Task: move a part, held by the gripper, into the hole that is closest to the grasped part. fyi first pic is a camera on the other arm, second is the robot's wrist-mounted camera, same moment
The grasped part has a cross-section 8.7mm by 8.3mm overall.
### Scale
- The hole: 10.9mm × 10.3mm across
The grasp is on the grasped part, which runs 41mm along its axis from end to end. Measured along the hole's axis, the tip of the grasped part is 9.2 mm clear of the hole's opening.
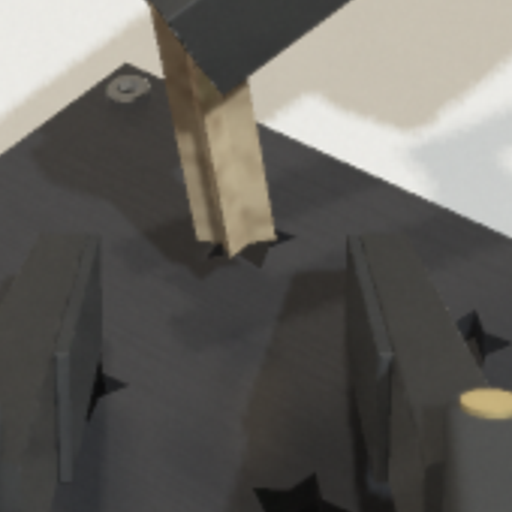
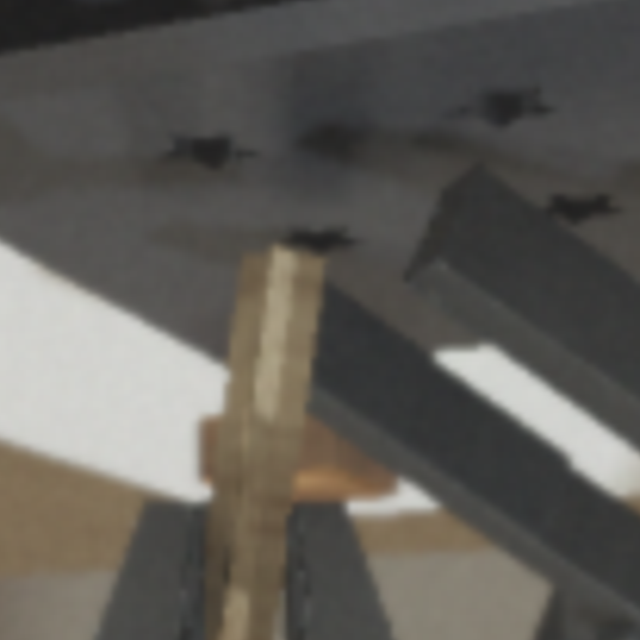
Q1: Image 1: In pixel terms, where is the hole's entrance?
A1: (248, 237)
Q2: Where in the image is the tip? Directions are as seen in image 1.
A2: (238, 231)
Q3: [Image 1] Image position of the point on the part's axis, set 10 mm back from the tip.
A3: (224, 155)
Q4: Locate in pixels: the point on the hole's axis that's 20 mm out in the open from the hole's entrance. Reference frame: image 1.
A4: (237, 99)
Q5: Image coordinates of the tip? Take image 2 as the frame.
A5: (287, 259)
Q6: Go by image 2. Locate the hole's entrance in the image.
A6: (207, 150)
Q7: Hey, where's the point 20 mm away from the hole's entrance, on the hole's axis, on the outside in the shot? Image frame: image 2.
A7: (203, 352)
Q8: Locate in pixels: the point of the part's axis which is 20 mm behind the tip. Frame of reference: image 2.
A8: (261, 457)
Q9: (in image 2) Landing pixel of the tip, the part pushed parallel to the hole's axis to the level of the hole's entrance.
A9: (289, 169)
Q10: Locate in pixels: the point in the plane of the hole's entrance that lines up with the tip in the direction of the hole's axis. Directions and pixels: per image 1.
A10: (243, 292)
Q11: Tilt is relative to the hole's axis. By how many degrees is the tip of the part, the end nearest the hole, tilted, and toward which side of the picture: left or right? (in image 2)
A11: 6.8° to the right
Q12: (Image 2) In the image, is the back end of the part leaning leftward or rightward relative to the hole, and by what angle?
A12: Leftward, 6.8°
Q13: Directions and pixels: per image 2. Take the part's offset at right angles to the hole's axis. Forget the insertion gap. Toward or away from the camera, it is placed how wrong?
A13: Too far away from the camera
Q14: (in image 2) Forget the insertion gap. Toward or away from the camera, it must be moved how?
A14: Toward the camera
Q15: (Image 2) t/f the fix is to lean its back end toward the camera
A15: true
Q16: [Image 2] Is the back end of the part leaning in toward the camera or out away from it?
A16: away
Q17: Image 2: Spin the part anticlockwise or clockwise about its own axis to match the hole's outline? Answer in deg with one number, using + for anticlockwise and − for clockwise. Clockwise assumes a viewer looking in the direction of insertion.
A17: 24.4
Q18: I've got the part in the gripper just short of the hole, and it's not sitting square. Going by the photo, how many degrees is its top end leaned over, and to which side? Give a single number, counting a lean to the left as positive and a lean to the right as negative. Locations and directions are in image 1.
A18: 4.9°
